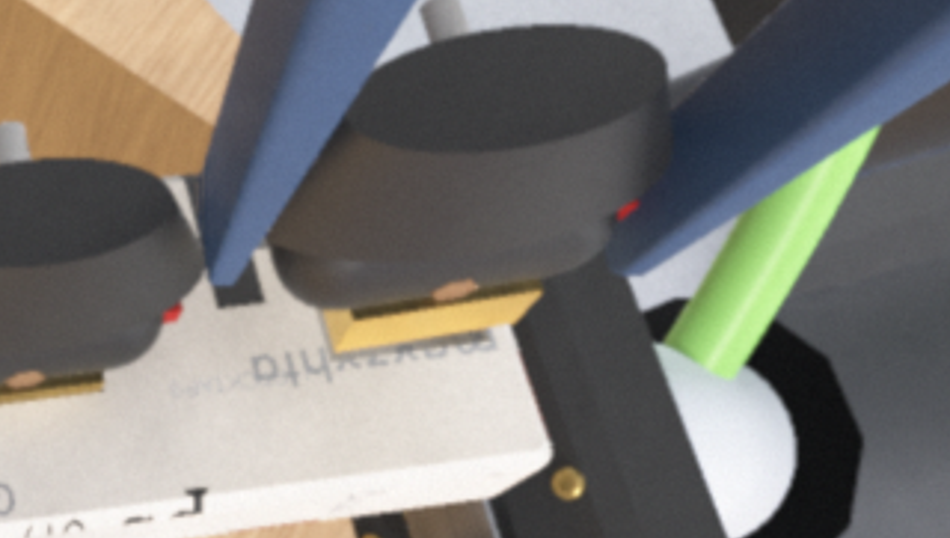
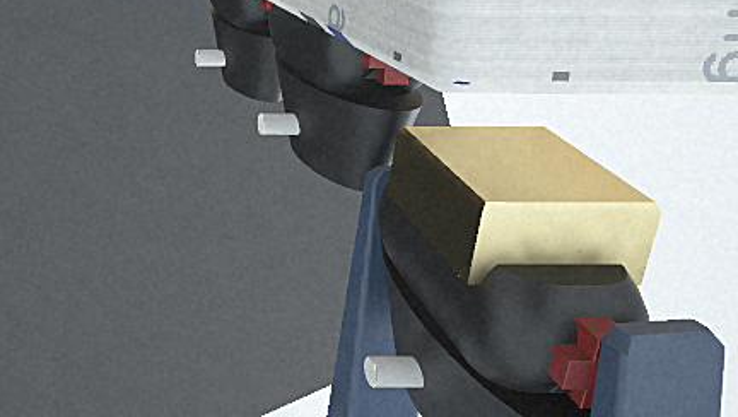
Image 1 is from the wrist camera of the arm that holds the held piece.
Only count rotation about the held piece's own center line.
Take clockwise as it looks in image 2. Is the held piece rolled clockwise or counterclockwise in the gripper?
Clockwise
